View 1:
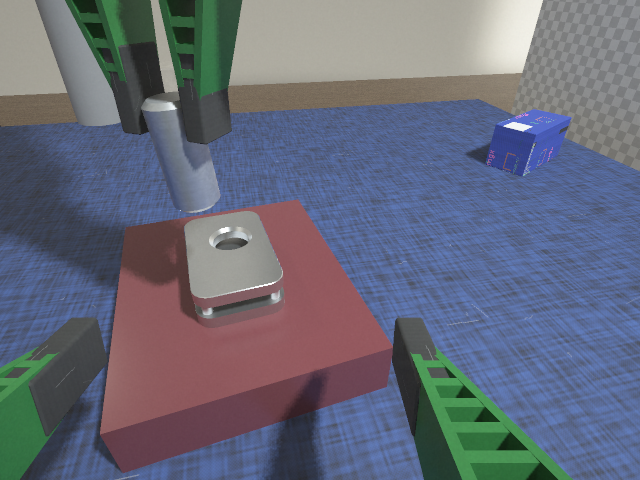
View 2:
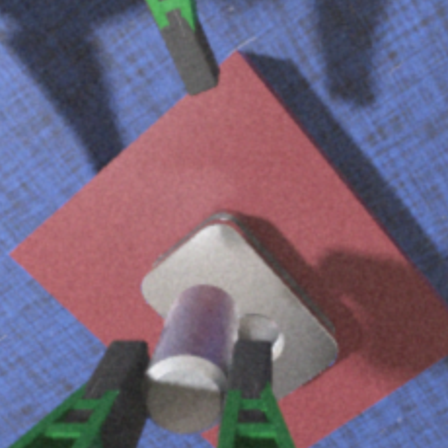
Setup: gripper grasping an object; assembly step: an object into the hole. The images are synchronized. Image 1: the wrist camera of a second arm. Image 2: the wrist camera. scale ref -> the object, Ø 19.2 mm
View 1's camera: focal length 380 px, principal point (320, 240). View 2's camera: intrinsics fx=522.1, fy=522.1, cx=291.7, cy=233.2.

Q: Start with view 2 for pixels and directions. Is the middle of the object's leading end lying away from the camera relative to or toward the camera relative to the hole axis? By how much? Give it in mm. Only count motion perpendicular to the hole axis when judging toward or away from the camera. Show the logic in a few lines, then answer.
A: View 2: tip at (205, 313), hole at (252, 340)
View 1: tip at (198, 203), hole at (230, 237)
Let g be the gap along the axis, d the offset away from view 2's camera, and s the offset to the right in view 2
s ≈ -16.9 mm
In view 2 it looks -5.9 mm out along the axis: 0.51 g + 0.86 d + 0.07 s = -5.9
In view 1 it looks 16.2 mm out along the axis: 0.84 g + 0.36 d + 0.41 s = 16.2
Solving: g = 40.1 mm, d = -29.2 mm
So: toward, 29.2 mm
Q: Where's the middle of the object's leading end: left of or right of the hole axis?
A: left
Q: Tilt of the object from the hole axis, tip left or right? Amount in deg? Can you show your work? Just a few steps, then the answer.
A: Tip at (205, 313)
30 mm back along its center line: (192, 368)
If it were straight, that would be at (184, 373)
The difference has a component of 6.3 px right
At about 4.38 px/mm, that's 6.3 / 4.38 = 1.4 mm
Its tail end leans asin(1.4 / 30) = 3° that way, so its tip points left
So: left, 3°
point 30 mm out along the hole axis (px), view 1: (223, 188)
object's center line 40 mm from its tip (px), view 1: (170, 105)
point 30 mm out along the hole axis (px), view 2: (246, 388)
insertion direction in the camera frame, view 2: [0.00, -0.32, 0.95]
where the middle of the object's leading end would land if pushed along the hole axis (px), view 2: (223, 260)
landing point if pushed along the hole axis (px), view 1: (212, 277)
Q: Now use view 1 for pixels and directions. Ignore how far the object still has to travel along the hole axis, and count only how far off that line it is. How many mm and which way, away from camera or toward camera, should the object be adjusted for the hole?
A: 31.8 mm away from the camera.
